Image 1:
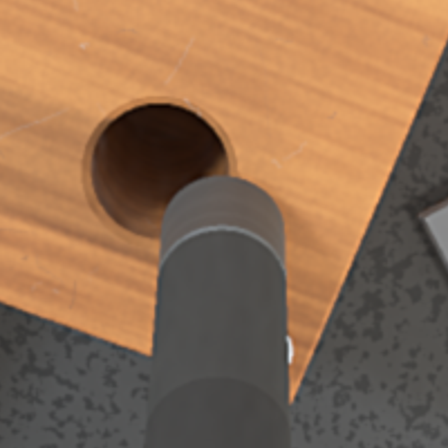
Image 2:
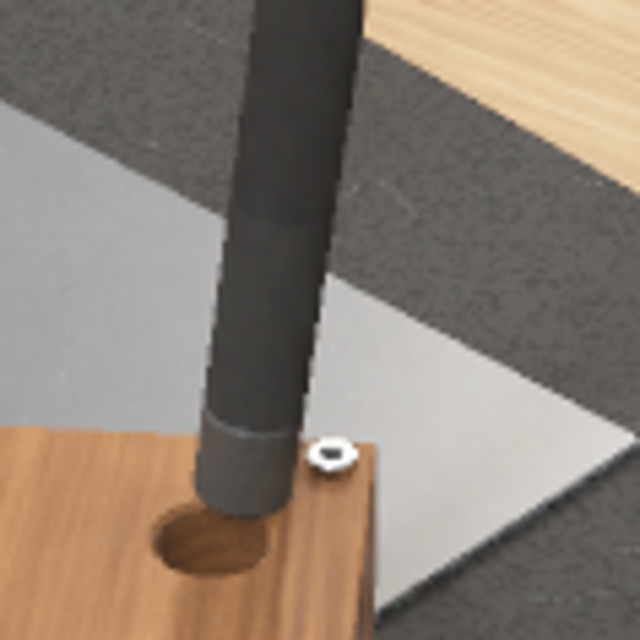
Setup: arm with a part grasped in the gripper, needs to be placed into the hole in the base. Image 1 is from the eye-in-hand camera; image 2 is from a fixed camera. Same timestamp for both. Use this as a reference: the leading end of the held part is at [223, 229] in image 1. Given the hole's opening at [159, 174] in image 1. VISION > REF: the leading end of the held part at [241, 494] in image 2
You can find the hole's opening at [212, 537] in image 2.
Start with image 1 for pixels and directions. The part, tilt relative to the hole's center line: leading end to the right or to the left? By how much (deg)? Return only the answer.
1° left
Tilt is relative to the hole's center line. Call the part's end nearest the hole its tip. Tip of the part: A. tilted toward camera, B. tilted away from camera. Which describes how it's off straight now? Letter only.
A
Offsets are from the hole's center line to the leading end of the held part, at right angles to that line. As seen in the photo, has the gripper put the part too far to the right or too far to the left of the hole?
It has put it too far to the right.
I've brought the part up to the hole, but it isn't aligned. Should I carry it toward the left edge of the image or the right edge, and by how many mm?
The left edge, 7 mm
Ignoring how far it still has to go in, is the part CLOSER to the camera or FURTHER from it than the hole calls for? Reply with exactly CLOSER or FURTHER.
FURTHER
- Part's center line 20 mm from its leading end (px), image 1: [220, 320]
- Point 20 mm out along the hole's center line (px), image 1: [150, 234]
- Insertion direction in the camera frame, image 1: [0.03, -0.45, 0.89]
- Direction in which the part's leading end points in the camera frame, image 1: [0.02, -0.57, 0.82]
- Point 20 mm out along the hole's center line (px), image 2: [209, 404]
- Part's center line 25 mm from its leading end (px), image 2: [265, 324]
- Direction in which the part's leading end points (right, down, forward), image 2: [-0.13, 0.82, 0.56]
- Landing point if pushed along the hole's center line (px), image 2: [241, 500]
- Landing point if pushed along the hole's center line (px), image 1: [223, 226]
